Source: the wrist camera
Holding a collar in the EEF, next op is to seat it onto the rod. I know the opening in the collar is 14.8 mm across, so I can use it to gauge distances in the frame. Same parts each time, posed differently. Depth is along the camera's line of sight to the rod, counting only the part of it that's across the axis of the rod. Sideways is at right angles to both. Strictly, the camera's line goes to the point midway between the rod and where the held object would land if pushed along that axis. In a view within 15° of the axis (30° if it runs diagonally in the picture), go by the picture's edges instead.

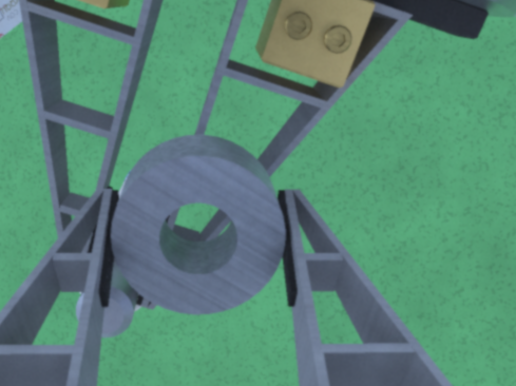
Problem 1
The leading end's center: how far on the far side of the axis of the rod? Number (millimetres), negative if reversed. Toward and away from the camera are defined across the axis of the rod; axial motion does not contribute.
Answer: -31

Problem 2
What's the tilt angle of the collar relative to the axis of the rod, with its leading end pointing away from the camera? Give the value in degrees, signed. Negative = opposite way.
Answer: -6
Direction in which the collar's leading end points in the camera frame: [-0.02, -0.39, 0.92]

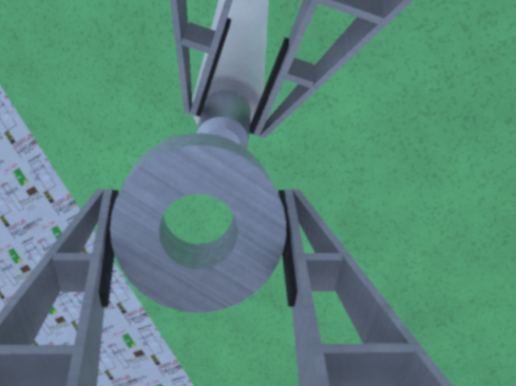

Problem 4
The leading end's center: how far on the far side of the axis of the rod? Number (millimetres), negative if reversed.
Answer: -1

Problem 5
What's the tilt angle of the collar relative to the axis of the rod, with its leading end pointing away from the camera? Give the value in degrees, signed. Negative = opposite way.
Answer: 21
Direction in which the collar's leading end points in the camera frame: [-0.02, -0.28, 0.96]

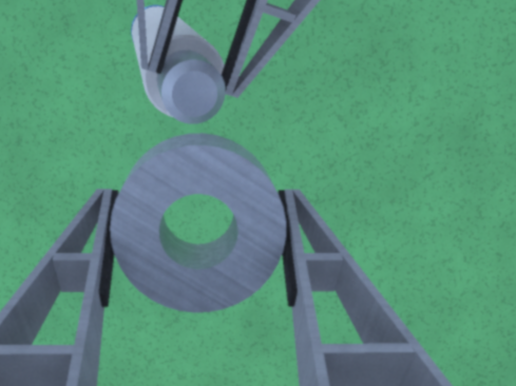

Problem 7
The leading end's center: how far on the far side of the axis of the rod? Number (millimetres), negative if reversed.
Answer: 21

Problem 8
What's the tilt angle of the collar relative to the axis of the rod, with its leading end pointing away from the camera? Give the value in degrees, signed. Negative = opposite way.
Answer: 8
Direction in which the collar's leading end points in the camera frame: [-0.02, -0.28, 0.96]

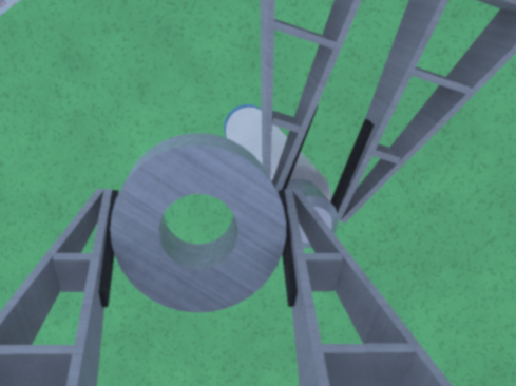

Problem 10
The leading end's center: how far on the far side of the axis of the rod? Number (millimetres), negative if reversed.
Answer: -20

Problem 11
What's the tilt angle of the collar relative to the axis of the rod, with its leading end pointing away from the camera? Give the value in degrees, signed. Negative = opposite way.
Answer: 3
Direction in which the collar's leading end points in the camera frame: [-0.02, -0.28, 0.96]

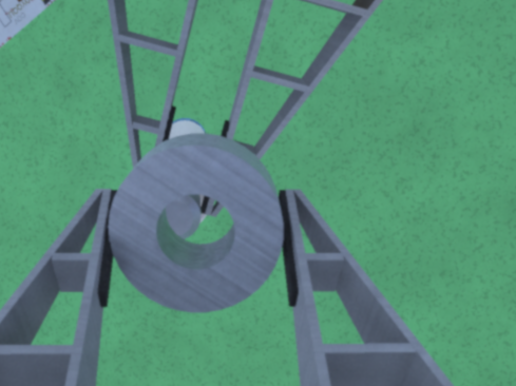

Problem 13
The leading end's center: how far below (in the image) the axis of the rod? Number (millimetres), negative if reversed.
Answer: -10

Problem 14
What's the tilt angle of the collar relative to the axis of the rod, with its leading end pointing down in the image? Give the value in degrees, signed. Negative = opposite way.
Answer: 0
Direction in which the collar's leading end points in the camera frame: [0.05, -0.29, 0.96]

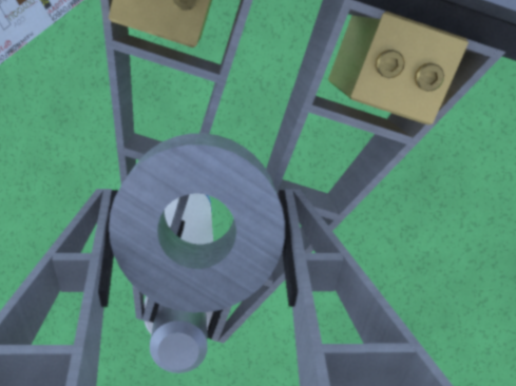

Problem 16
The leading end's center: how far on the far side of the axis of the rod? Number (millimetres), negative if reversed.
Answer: -34

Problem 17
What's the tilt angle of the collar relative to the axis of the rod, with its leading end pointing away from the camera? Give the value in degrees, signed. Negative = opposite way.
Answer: 0
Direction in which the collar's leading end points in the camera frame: [0.01, -0.28, 0.96]

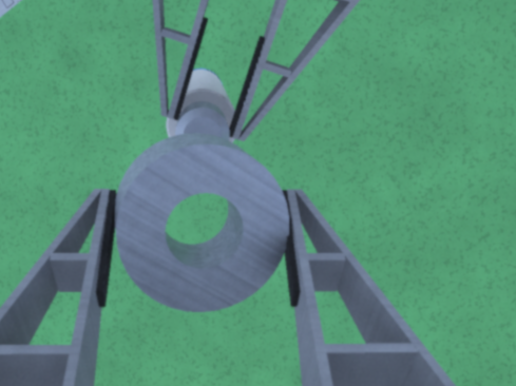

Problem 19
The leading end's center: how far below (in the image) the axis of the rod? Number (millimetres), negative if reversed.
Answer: 12

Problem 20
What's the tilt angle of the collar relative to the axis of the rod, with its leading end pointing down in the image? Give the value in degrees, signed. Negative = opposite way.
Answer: 0
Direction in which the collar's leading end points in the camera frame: [-0.17, -0.27, 0.95]

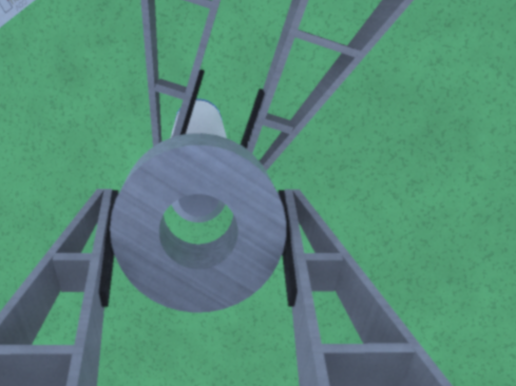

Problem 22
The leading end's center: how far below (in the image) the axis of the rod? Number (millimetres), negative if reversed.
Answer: 0

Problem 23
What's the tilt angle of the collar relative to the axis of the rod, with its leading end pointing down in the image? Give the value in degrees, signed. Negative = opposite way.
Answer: 0
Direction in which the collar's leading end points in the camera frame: [-0.02, -0.28, 0.96]
